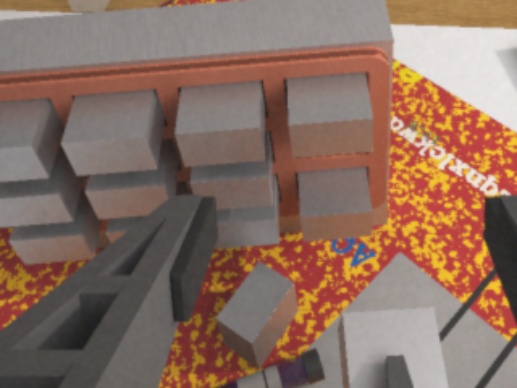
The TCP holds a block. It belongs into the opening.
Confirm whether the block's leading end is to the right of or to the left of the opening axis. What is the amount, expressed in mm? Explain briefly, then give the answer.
Leading end at (384, 317), opening at (330, 142)
Gap along the axis ≈ 92.3 mm
Pushed straight in, it lands at (359, 144)
Its miss has a component of 28.9 px right
Scale that way ≈ 1.88 px/mm
Offset = 28.9 / 1.88 = 15.4 mm
Final answer: 15.4 mm right

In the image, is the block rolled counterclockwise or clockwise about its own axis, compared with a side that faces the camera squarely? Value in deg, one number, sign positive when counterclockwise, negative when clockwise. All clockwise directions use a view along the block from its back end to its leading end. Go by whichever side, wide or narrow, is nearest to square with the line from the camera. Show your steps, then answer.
Across its leading end, its midline runs from (340, 320) to (428, 315)
Square to the camera, that would run from (340, 322) to (428, 313)
So it's rolled about 10° clockwise
Final answer: -10

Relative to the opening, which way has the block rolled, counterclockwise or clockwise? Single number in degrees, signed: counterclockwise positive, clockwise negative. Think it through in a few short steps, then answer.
Across its leading end, its midline runs from (340, 320) to (428, 315)
Matched to the opening, that would run from (339, 321) to (428, 313)
So it's rolled about 6° clockwise
Final answer: -6

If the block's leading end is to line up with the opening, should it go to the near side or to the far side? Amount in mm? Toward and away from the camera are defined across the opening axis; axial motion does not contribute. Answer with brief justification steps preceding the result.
Leading end at (384, 317), opening at (330, 142)
Gap along the axis ≈ 92.3 mm
Pushed straight in, it lands at (359, 144)
Its miss has a component of 5.6 px to the far side
Scale that way ≈ 1.18 px/mm
Offset = 5.6 / 1.18 = 4.7 mm
Final answer: 4.7 mm to the near side

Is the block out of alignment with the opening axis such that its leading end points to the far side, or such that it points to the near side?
Near side

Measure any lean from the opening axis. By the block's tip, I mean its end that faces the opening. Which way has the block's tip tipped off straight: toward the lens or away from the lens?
Toward the lens, by 10°.

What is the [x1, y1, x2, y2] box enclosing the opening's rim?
[289, 122, 369, 161]

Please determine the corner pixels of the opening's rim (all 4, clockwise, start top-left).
(289, 128), (369, 122), (369, 155), (293, 161)

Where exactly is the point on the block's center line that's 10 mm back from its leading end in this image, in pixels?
(387, 343)
